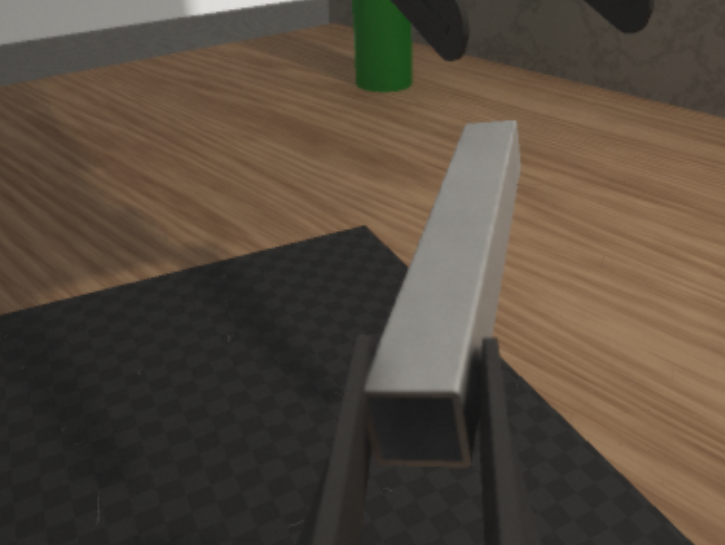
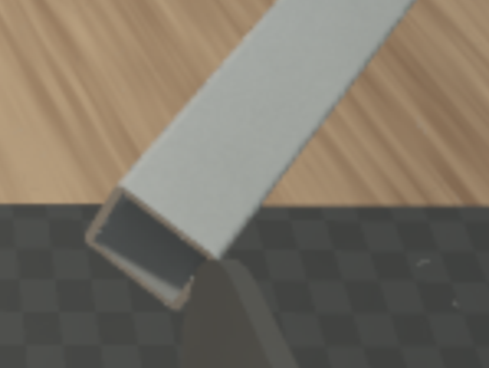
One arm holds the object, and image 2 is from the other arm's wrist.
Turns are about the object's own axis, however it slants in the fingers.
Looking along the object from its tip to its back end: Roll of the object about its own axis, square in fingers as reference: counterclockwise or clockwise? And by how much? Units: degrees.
clockwise, 9°
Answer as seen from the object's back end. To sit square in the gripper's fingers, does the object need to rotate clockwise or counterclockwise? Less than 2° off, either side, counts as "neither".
clockwise
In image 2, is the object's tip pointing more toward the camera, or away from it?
toward
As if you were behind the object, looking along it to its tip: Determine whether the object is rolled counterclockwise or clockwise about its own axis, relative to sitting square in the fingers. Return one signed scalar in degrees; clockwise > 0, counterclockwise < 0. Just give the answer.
-9
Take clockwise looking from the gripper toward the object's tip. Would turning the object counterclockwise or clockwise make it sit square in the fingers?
clockwise
